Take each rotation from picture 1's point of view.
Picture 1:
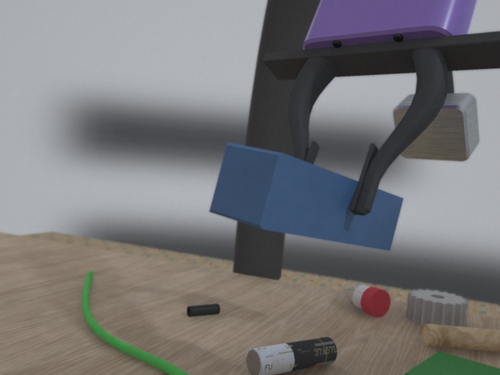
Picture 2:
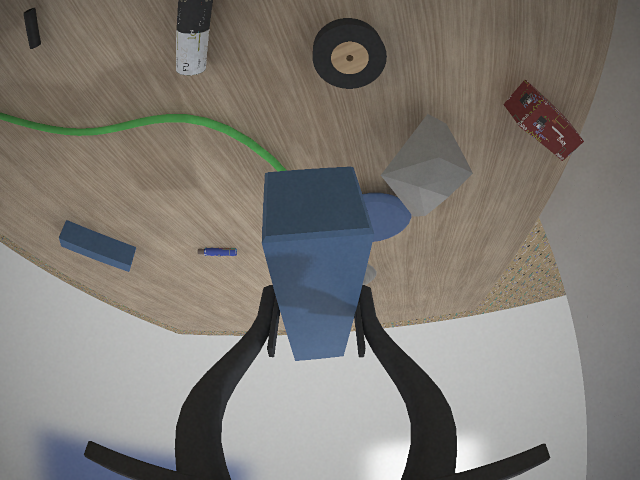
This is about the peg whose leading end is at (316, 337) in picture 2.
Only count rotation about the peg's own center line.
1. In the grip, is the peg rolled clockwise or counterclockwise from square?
Clockwise
